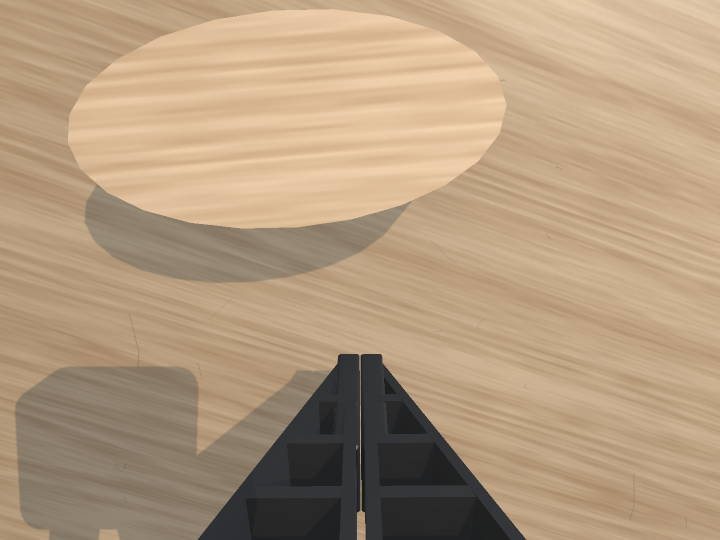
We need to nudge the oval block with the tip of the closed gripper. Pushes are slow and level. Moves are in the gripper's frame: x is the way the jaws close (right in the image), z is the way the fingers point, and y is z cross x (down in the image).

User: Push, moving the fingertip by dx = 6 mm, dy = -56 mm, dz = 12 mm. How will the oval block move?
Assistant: It slides, and turns counterclockwise by about 25° (seen from above).

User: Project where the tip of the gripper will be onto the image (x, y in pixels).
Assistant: (387, 147)

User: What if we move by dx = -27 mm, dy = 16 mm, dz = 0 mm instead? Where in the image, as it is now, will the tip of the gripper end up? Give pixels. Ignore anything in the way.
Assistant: (258, 432)
